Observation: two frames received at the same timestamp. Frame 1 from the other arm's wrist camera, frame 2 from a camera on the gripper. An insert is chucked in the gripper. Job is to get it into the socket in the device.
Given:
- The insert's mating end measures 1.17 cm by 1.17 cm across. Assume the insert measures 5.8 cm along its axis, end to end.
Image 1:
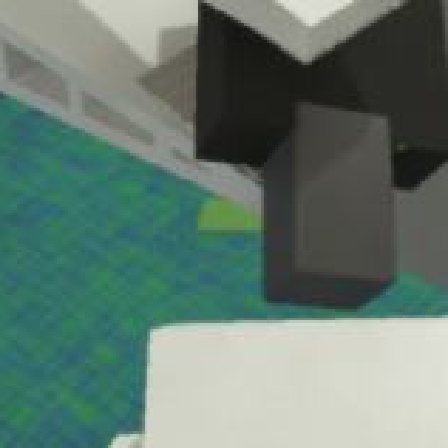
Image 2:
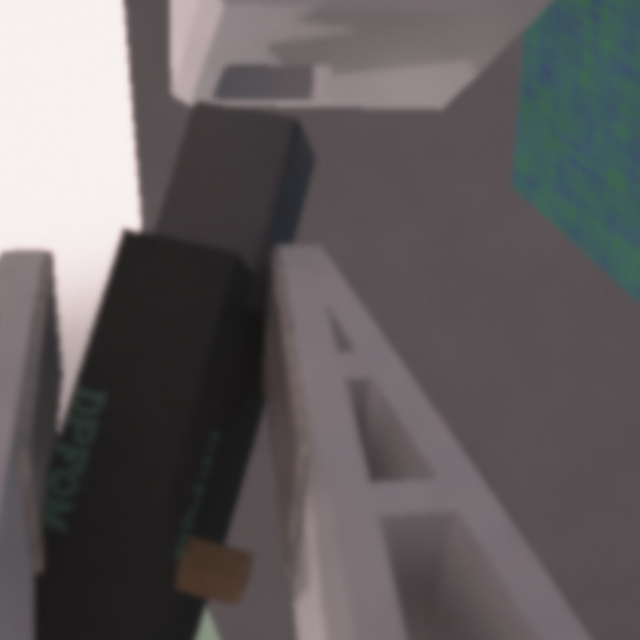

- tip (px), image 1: (328, 292)
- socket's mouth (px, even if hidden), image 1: (388, 361)
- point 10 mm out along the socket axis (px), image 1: (381, 285)
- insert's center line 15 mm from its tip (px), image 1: (325, 166)
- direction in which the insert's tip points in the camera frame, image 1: [0.03, 0.97, -0.26]
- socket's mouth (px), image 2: (271, 83)
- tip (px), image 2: (256, 128)
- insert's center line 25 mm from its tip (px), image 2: (190, 359)
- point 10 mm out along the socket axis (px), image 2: (275, 170)
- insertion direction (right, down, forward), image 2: [-0.01, -0.96, 0.27]
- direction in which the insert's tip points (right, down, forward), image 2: [0.28, -0.92, 0.27]
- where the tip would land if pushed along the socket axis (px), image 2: (254, 64)
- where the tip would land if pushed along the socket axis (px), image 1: (331, 348)
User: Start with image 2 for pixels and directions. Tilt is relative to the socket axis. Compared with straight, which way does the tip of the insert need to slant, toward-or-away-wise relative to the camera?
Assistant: Toward the camera
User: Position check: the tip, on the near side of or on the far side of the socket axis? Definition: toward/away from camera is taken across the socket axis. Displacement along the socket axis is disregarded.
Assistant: near side
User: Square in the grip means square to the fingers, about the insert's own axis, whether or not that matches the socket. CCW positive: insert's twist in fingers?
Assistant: +16.5°
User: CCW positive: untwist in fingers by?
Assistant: -16.5°
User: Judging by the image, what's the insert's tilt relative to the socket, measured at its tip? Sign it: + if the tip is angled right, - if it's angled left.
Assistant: 16.9°
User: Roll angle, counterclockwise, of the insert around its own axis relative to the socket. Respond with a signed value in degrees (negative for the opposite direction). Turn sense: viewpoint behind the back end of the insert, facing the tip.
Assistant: 21.6
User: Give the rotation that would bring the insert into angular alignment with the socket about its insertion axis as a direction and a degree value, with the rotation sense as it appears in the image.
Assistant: clockwise 21.6 deg
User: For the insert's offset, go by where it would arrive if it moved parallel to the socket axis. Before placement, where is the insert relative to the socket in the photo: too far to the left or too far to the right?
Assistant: It's too far to the left.
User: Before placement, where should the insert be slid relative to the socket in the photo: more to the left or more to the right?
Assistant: It should be slid more to the right.
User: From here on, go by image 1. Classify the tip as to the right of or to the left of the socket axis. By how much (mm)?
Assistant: 5.9 mm left
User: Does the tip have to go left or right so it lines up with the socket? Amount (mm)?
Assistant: 5.9 mm right
